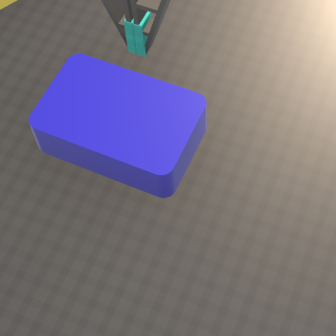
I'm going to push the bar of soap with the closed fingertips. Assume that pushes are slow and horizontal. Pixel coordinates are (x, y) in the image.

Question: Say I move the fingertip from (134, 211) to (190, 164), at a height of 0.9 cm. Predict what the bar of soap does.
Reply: It slides, and turns counterclockwise by about 25° (seen from above).
